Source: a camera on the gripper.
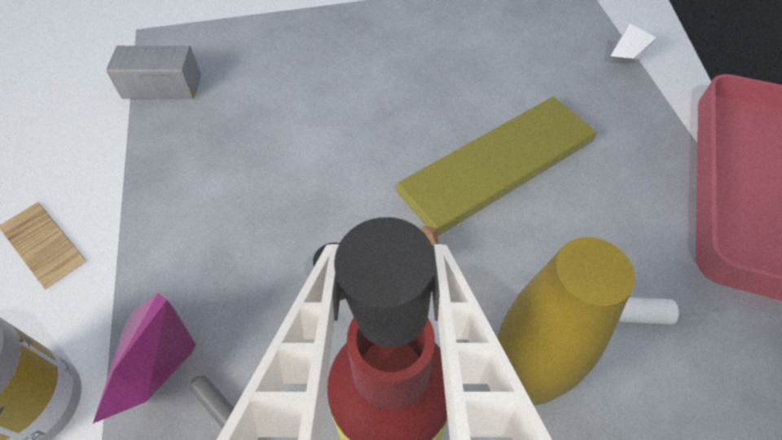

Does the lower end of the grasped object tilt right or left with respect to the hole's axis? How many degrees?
3° right

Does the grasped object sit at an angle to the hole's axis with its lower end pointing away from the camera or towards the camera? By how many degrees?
2° away

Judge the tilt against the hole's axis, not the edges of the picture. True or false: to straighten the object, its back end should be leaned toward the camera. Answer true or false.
false

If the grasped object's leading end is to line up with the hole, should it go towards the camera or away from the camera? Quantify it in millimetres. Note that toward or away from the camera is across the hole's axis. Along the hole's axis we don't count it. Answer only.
2.5 mm away

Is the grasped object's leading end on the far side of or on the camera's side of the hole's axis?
camera's side
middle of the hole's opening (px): (390, 337)
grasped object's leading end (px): (391, 311)
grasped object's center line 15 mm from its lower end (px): (388, 287)
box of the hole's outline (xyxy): [356, 306, 425, 372]
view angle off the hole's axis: 21°
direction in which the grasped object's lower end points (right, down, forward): [0.06, 0.52, 0.85]
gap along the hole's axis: 25.2 mm
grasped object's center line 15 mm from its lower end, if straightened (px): (391, 284)
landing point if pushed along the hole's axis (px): (391, 345)
